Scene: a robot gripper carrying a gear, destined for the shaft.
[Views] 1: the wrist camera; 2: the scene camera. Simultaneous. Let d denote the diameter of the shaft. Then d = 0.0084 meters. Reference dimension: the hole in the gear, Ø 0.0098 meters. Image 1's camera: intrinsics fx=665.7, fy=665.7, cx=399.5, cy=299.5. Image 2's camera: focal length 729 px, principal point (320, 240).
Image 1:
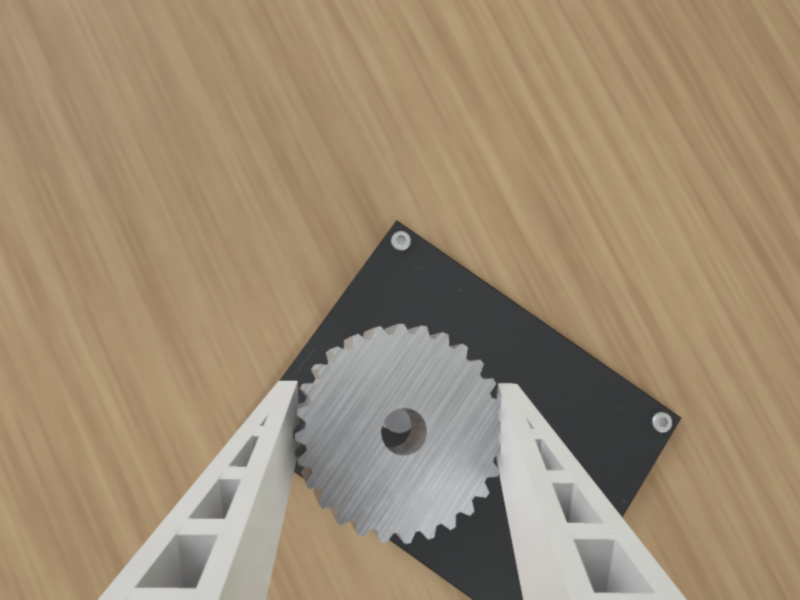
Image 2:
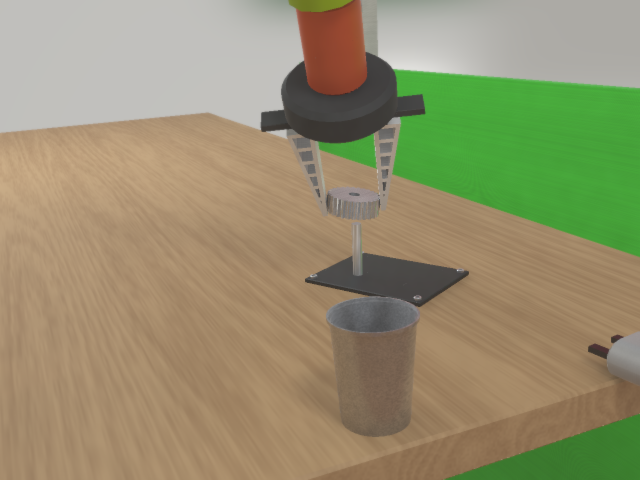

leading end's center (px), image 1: (390, 426)
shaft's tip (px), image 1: (399, 415)
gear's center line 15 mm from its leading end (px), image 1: (403, 431)
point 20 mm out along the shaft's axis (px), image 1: (405, 416)
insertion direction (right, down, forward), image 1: [-0.07, 0.16, 0.98]
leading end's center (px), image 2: (352, 211)
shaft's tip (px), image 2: (356, 223)
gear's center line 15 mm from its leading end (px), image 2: (354, 194)
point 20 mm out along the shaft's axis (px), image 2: (355, 200)
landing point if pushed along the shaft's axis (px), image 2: (352, 224)
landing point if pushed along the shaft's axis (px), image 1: (387, 425)

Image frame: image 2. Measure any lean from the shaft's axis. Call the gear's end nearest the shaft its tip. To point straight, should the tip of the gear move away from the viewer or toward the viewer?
toward

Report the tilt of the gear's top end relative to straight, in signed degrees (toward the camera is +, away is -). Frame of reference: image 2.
+3°

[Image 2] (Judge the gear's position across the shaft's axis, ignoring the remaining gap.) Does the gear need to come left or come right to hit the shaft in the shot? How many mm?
Right, 2.8 mm

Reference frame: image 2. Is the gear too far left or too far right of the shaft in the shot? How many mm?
Left, 2.8 mm

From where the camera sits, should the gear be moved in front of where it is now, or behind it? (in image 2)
behind

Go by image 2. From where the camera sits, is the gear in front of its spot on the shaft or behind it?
in front

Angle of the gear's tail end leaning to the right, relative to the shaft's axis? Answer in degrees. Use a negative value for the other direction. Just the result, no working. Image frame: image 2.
8

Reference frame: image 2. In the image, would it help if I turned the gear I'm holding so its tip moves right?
Yes
